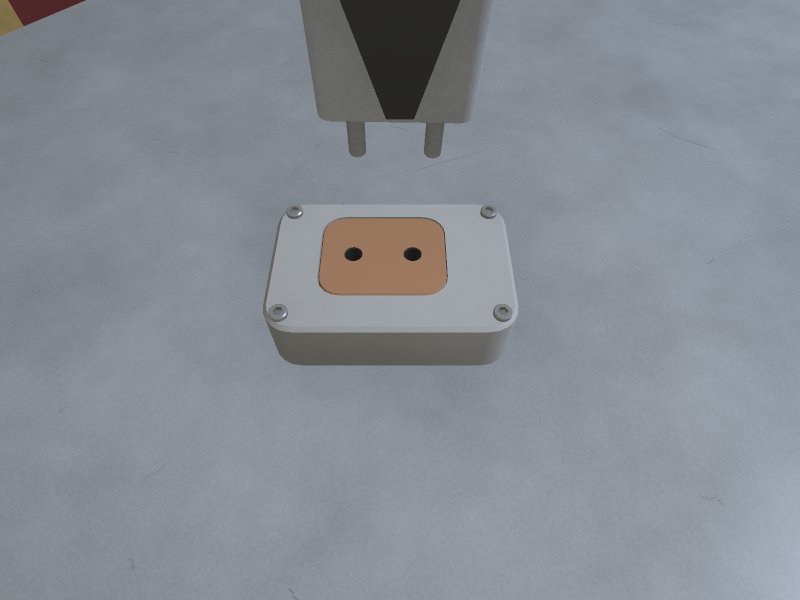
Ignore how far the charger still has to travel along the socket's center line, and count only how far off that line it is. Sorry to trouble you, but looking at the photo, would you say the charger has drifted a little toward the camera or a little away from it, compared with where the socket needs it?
toward
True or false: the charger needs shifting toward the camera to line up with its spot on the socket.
False
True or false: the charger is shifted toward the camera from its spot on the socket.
True
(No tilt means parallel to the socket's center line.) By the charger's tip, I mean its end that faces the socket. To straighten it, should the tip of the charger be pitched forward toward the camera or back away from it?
The tip should be pitched forward toward the camera.
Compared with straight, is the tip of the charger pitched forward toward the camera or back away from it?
The tip is pitched back away from the camera.
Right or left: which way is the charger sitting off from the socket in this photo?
right
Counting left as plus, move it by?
4 mm
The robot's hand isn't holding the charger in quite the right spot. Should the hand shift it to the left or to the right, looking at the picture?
It should shift it to the left.
